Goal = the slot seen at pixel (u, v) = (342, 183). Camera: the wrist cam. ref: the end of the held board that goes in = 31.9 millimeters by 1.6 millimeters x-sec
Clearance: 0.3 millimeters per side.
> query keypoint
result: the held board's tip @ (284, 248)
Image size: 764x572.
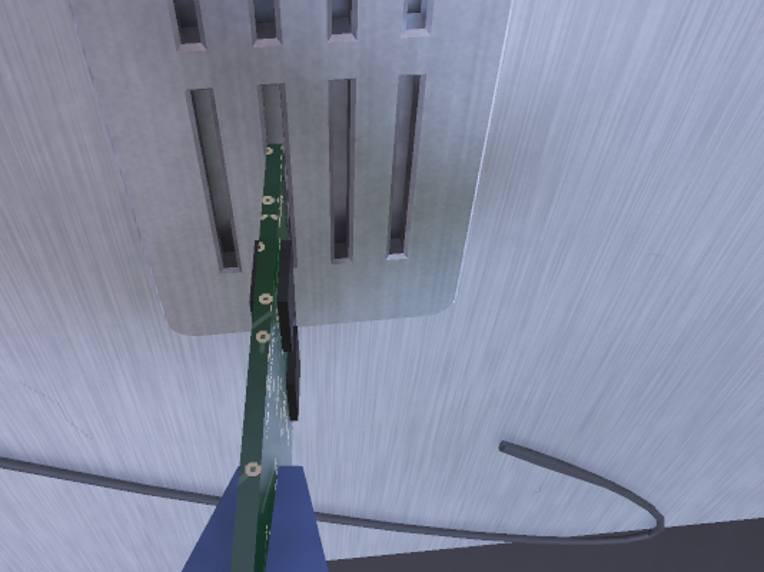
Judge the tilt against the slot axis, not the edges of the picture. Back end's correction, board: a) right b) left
a
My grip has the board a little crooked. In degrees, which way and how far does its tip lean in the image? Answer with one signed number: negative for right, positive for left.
-6.3°
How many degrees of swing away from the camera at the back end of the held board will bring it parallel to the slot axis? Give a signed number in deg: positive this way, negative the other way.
1.0
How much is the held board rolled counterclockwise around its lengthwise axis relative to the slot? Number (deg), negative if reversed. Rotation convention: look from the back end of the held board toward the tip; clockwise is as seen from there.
0.0
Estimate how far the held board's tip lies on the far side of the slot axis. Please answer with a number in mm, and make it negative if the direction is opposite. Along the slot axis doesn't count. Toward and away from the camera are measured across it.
-6.4
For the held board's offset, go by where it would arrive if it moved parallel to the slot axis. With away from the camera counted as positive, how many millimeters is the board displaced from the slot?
-6.4 mm
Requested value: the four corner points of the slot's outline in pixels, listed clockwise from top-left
(333, 84), (351, 82), (349, 260), (334, 261)
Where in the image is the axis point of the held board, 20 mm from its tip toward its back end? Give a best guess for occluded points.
(276, 390)
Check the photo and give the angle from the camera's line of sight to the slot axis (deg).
43.2°
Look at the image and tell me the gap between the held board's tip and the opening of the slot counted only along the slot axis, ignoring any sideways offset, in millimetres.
16.7 mm
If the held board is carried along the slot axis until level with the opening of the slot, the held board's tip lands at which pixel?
(275, 155)
